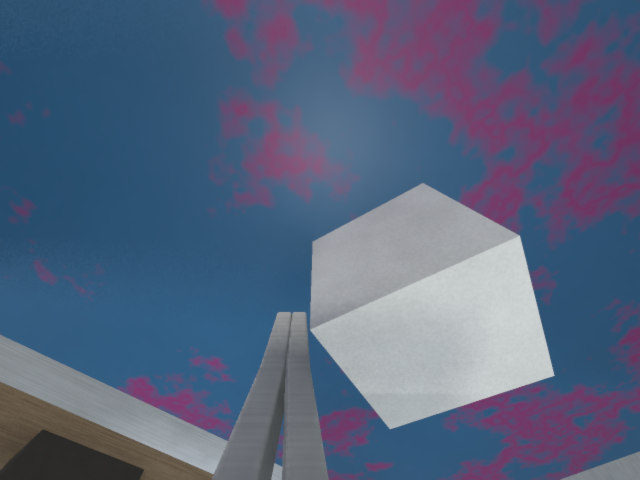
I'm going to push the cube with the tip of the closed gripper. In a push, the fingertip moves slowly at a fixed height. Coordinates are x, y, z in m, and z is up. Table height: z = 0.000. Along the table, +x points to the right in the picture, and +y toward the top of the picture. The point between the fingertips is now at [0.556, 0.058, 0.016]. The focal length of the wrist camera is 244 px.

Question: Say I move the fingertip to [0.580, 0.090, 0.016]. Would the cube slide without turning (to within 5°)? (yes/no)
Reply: no

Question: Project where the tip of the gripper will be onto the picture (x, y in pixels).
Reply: [353, 262]

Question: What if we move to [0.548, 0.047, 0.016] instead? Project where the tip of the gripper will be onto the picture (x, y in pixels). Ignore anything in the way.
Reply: [276, 346]

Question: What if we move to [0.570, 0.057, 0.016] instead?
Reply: [326, 329]

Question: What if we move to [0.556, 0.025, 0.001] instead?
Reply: [297, 354]
